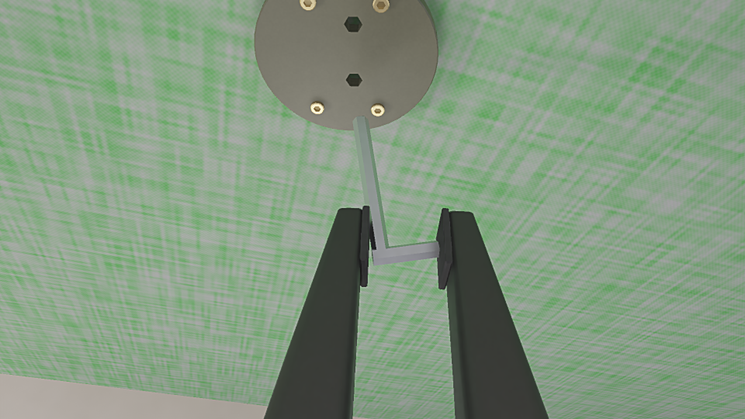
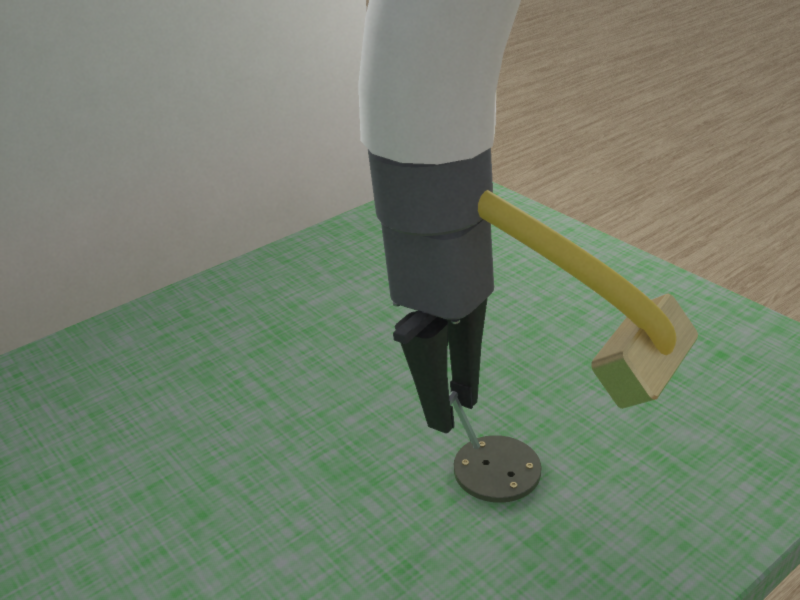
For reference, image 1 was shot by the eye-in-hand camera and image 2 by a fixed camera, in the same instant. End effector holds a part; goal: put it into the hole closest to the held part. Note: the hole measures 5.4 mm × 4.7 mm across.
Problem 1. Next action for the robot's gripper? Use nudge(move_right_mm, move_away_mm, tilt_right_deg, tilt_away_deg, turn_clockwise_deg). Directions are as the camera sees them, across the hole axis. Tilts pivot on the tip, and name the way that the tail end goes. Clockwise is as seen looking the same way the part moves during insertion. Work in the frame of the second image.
nudge(5.9, -0.5, 20, 0, 1)
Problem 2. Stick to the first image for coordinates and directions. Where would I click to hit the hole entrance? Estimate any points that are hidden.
[354, 80]
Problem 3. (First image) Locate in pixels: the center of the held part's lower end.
[360, 119]
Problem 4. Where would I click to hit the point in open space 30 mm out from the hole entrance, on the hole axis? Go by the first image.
[347, 142]
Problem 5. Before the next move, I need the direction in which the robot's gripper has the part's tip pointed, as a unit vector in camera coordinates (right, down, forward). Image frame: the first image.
[-0.14, -0.91, 0.40]
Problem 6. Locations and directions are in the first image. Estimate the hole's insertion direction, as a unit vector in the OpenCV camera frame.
[0.03, -0.75, 0.66]
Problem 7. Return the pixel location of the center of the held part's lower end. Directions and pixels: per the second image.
[477, 446]
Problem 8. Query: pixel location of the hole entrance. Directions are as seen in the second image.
[485, 462]
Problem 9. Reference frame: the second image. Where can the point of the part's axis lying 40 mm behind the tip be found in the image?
[455, 401]
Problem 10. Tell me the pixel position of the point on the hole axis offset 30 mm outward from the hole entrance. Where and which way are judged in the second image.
[486, 428]
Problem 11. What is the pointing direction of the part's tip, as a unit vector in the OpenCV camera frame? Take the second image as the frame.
[0.38, 0.78, 0.50]
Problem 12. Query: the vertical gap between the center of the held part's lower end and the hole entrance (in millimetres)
13.1 mm
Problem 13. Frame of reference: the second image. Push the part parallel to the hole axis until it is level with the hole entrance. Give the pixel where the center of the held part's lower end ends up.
[476, 461]
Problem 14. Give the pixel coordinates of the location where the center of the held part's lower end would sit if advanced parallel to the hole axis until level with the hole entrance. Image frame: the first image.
[362, 94]
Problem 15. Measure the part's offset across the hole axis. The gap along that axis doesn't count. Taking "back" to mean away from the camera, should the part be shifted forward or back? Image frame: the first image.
forward
